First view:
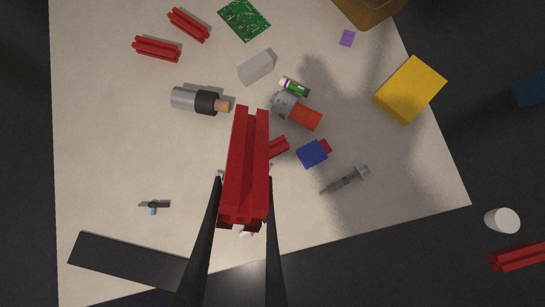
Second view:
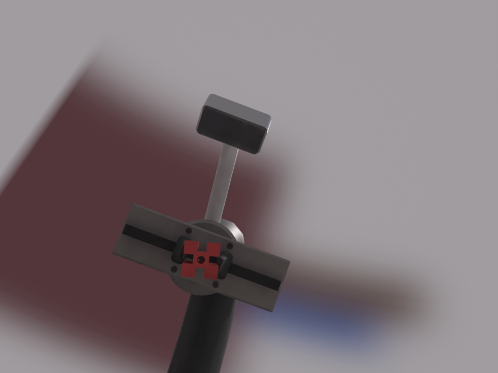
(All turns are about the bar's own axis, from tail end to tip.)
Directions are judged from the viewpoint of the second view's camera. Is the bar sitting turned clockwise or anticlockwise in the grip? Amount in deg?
15° anticlockwise

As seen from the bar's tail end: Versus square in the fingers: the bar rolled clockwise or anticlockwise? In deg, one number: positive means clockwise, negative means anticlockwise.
+15

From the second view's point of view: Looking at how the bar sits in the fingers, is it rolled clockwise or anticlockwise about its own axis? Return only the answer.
anticlockwise

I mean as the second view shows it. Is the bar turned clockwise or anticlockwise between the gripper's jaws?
anticlockwise
